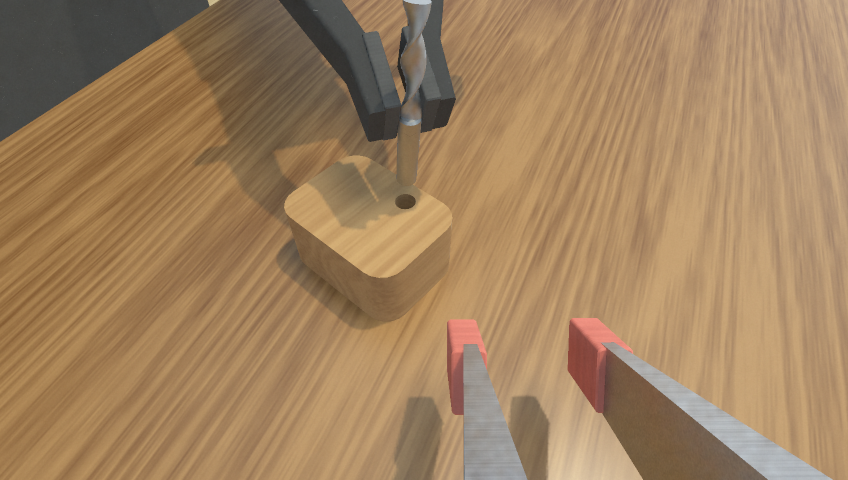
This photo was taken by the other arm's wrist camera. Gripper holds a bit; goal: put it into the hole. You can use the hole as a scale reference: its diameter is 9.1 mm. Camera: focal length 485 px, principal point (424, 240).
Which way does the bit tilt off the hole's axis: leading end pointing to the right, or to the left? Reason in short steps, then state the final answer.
Leading end at (406, 179)
50 mm back along its center line: (411, 83)
If it were straight, that would be at (402, 72)
The difference has a component of 9.1 px to the right
At about 2.95 px/mm, that's 9.1 / 2.95 = 3.1 mm
Its rear end leans asin(3.1 / 50) = 4° that way, so its leading end points to the left
=> left
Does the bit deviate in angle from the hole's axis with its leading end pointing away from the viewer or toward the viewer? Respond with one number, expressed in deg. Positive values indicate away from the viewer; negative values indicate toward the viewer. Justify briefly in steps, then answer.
Leading end at (406, 179)
50 mm back along its center line: (411, 83)
If it were straight, that would be at (402, 72)
The difference has a component of 9.7 px toward the viewer
At about 1.65 px/mm, that's 9.7 / 1.65 = 5.9 mm
Its rear end leans asin(5.9 / 50) = 7° that way, so its leading end points away from the viewer
=> 7
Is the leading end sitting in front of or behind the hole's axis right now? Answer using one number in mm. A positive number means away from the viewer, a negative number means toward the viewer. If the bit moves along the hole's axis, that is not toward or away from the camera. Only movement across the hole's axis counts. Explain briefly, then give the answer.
Leading end at (406, 179), hole at (405, 201)
Gap along the axis ≈ 8.5 mm
Pushed straight in, it lands at (406, 193)
Its miss has a component of 7.9 px away from the viewer
Scale that way ≈ 1.65 px/mm
Offset = 7.9 / 1.65 = 4.8 mm
=> 4.8
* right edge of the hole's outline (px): (415, 201)
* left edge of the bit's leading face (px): (398, 179)
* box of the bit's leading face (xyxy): [398, 173, 414, 185]
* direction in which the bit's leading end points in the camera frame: [-0.07, 0.54, 0.84]
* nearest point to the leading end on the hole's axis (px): (404, 187)
